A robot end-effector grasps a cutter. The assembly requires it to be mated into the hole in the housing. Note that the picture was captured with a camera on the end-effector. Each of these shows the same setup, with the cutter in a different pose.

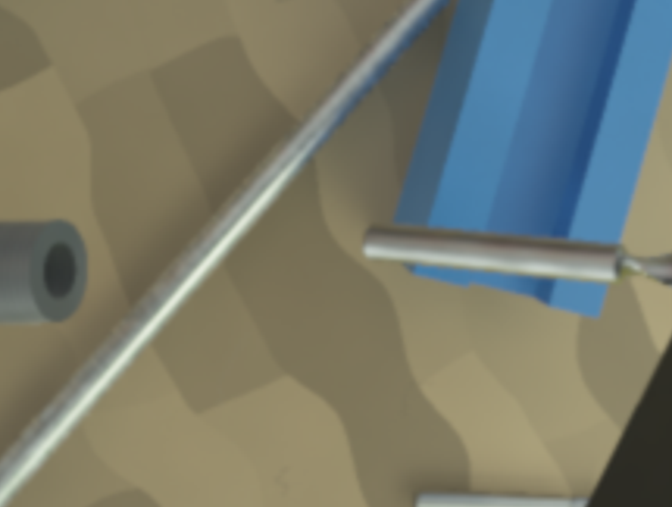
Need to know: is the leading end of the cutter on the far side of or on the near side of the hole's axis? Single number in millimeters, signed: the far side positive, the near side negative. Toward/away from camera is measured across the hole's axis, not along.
+3.1

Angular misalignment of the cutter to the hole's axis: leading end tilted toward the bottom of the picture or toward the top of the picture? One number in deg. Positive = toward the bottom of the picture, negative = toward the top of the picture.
-7

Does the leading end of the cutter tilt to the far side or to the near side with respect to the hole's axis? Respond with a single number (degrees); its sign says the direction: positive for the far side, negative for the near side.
+10

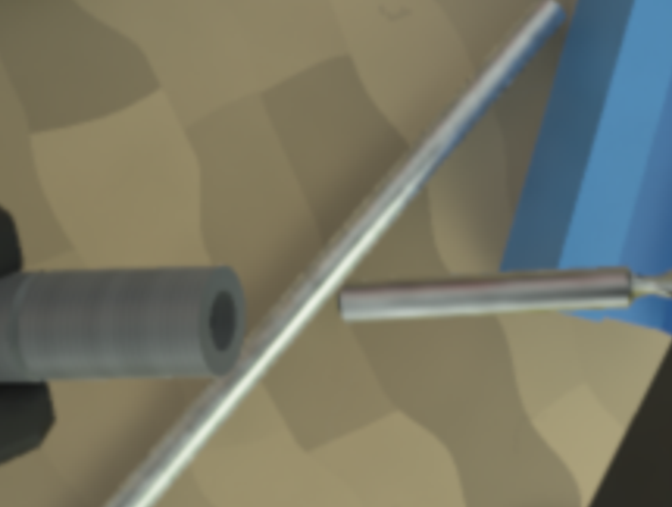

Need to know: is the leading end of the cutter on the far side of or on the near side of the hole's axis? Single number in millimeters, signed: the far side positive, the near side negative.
+0.3

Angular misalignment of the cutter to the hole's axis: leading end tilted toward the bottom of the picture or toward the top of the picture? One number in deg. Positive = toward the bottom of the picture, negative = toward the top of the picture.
+2

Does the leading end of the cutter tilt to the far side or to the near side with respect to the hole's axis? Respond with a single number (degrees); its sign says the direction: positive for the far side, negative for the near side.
-4

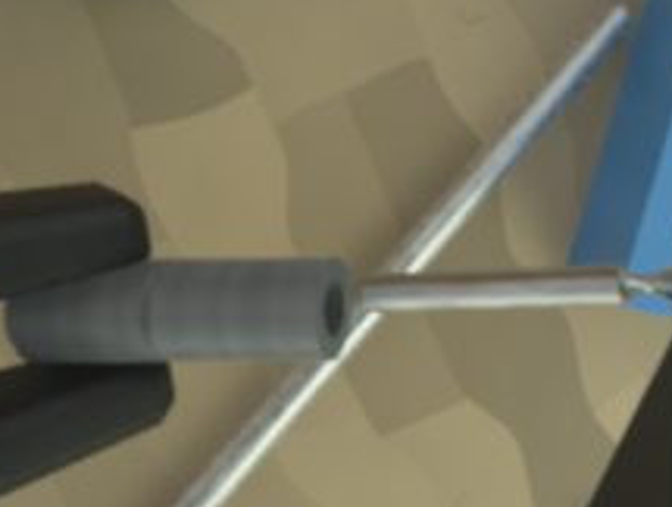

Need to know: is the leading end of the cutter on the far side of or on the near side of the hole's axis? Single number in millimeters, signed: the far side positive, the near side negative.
+1.8

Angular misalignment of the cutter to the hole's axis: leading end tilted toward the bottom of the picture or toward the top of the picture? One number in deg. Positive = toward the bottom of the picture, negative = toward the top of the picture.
+1

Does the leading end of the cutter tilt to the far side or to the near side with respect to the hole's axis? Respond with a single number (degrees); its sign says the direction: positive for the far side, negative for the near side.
+7

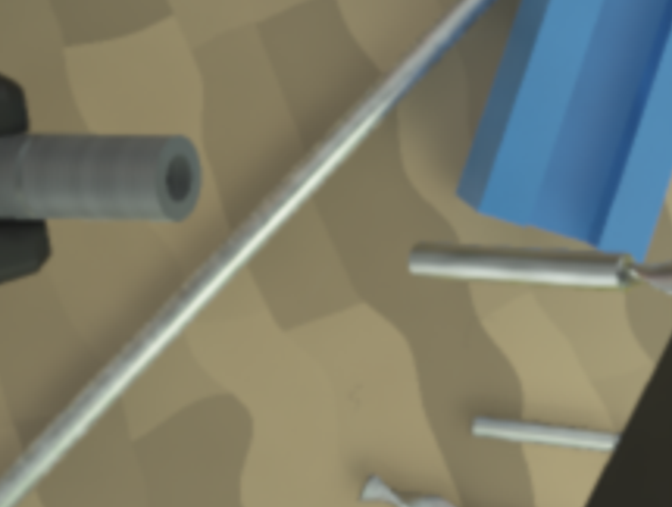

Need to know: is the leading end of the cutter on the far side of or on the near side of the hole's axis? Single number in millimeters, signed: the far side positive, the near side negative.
-3.9

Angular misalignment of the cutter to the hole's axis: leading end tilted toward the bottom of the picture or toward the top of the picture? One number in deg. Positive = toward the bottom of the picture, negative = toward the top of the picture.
-1

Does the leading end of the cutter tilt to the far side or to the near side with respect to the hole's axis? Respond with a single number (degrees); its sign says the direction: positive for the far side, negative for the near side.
+21
